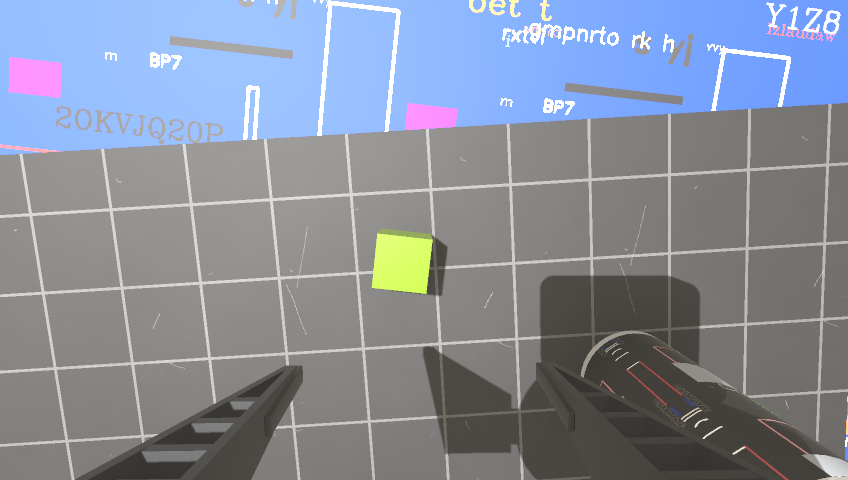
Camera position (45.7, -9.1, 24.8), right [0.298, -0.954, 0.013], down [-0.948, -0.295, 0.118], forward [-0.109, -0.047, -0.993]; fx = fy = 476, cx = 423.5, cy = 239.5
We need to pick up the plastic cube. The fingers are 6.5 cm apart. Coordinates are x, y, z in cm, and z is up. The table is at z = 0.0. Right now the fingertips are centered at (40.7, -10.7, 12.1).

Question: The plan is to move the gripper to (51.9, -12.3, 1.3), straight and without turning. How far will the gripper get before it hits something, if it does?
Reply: All the way
